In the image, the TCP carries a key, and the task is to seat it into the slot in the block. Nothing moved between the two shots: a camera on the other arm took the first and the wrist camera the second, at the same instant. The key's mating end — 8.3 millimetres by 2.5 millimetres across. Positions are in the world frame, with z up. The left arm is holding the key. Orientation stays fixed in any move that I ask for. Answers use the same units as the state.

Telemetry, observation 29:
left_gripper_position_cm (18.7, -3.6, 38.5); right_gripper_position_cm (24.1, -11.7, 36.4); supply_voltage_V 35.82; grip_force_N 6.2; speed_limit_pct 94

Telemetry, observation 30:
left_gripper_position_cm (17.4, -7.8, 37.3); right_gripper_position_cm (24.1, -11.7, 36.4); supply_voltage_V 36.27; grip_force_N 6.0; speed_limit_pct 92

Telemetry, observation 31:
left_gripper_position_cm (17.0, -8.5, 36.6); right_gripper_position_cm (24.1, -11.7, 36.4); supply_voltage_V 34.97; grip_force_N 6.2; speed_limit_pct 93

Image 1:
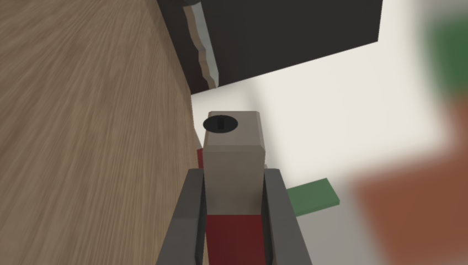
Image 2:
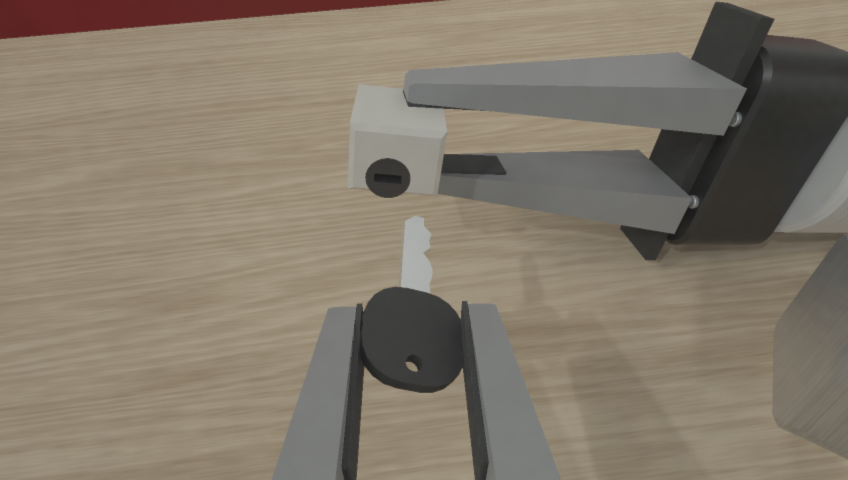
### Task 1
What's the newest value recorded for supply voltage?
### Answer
34.97 V
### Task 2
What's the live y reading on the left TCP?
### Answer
-8.5
